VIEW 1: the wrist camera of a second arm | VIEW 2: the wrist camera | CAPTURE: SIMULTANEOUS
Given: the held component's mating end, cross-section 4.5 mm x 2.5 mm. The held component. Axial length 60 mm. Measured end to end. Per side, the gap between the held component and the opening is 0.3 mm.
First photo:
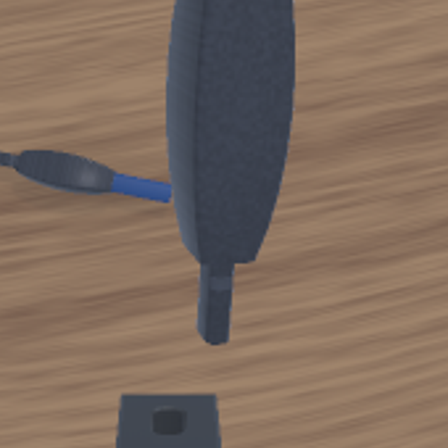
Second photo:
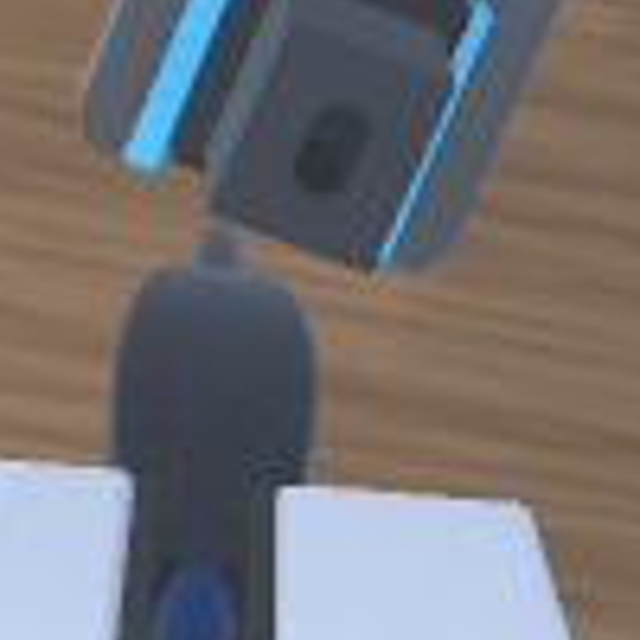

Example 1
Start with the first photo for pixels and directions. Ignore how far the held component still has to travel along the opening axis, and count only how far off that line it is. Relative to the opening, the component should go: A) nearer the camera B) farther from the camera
A
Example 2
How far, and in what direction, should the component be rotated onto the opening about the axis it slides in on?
14.9 degrees clockwise
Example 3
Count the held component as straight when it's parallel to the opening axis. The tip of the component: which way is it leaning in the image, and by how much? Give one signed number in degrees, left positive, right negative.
2.7°
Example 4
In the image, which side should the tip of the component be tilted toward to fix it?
Right
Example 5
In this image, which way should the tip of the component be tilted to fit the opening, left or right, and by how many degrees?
Right, 2.7 degrees
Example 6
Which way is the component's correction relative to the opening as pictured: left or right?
Left
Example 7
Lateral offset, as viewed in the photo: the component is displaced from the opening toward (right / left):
Right
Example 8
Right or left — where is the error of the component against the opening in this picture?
Right
